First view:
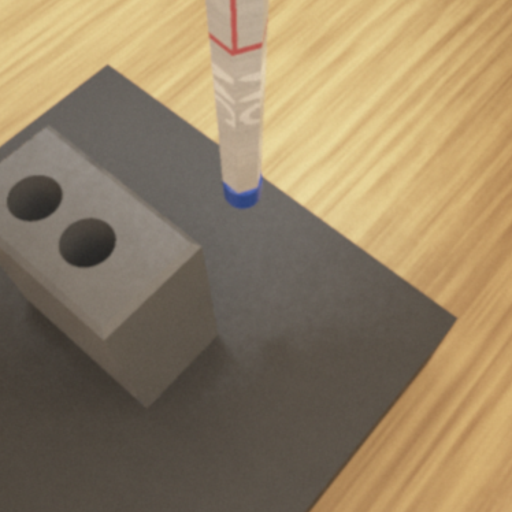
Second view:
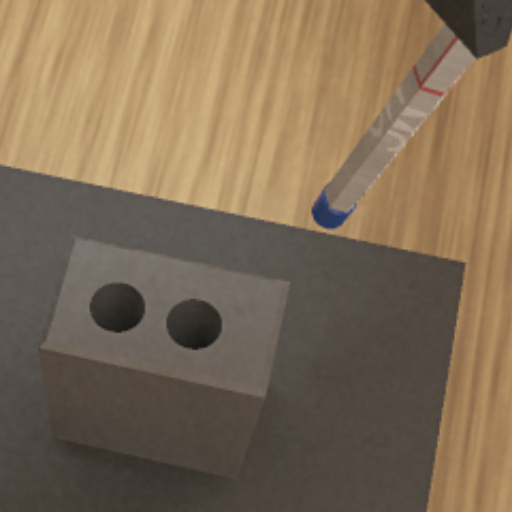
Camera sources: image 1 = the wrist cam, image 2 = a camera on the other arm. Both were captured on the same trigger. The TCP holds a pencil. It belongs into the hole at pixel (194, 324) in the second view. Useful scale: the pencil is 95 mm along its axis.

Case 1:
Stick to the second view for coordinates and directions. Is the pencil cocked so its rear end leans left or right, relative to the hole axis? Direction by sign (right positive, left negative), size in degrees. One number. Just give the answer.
9

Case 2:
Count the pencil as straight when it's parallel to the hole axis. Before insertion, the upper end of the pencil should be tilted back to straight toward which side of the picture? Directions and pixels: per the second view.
Left

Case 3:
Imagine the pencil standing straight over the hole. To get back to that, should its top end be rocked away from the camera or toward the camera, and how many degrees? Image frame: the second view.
Away from the camera, 7 degrees.

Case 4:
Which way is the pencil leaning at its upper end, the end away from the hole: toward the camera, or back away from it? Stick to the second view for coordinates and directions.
Toward the camera

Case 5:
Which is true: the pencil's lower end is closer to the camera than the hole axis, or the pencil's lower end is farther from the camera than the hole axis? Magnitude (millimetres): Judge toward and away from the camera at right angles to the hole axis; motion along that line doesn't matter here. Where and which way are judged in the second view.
farther, 27.8 mm

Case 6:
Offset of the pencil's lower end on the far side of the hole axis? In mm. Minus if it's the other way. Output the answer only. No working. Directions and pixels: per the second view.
27.8

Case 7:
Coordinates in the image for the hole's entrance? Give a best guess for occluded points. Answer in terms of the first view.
(87, 242)

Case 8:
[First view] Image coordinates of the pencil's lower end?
(242, 192)

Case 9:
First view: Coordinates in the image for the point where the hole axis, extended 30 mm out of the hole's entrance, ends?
(48, 164)

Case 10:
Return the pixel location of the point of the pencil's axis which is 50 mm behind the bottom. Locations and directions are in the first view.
(239, 59)

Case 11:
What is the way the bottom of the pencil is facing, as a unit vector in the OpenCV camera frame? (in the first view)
[-0.04, 0.25, 0.97]

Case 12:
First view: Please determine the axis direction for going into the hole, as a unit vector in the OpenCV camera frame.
[-0.02, 0.44, 0.90]

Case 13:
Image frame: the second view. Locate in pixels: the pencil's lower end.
(327, 213)

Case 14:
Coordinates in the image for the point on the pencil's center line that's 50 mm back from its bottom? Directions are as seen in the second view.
(418, 96)

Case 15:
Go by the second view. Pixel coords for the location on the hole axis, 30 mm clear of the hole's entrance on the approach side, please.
(205, 254)

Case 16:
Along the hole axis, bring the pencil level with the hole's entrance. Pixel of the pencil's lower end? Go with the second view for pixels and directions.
(316, 245)

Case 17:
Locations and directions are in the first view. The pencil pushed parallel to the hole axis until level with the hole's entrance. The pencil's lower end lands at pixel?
(244, 224)
